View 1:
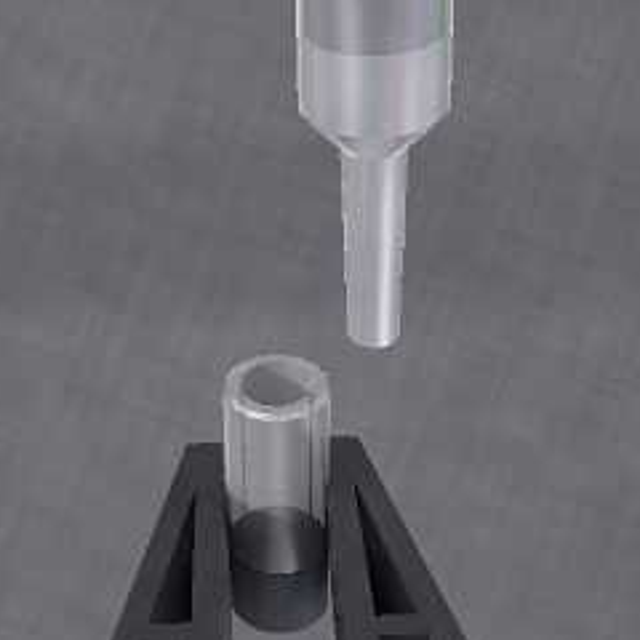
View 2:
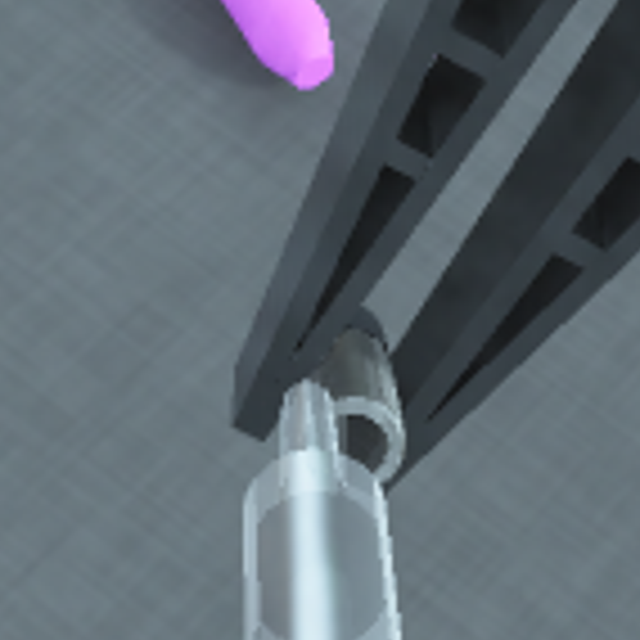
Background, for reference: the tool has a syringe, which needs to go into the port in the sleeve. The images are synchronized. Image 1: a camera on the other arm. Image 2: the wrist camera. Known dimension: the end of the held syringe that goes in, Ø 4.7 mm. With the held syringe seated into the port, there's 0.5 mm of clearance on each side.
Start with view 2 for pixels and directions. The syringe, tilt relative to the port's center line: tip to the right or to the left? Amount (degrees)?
1.3° right
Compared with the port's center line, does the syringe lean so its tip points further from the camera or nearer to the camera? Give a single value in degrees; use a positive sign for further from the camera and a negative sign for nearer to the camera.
-3.3
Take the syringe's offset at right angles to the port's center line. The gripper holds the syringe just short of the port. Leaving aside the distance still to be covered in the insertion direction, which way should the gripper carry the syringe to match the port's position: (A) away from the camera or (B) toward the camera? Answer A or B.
A
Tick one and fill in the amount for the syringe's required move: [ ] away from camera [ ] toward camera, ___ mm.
Away from camera, 7.5 mm
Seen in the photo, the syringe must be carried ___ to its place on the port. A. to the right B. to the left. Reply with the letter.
A
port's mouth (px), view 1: (276, 383)
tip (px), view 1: (373, 333)
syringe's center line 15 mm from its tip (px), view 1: (373, 153)
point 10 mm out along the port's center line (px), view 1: (274, 279)
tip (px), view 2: (306, 403)
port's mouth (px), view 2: (353, 447)
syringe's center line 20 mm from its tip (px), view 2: (314, 521)
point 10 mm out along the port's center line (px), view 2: (361, 496)
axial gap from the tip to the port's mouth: 7.6 mm
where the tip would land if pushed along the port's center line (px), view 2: (302, 368)
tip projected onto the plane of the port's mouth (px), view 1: (371, 412)
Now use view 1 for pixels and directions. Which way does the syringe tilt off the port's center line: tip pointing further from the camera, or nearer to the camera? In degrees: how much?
3.4° nearer
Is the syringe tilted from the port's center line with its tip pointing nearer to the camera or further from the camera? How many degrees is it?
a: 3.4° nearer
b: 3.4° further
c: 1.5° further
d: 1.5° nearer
a
